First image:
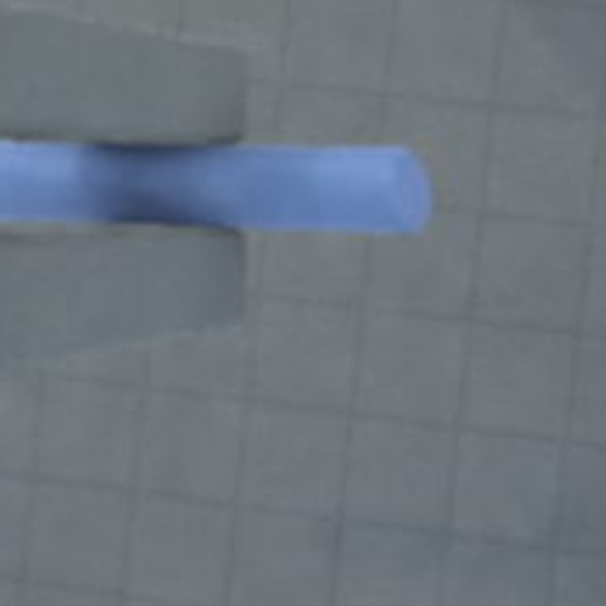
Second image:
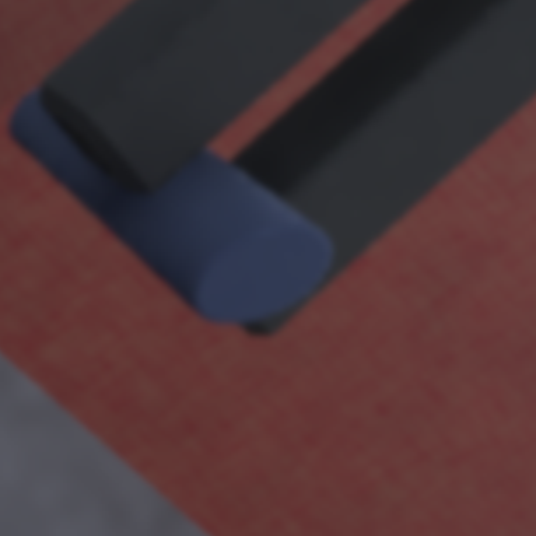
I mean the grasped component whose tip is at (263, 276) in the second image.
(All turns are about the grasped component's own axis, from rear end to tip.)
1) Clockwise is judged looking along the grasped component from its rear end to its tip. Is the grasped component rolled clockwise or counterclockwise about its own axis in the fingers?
Counterclockwise
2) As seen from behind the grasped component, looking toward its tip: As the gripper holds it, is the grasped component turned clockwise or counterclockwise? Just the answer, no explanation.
Counterclockwise
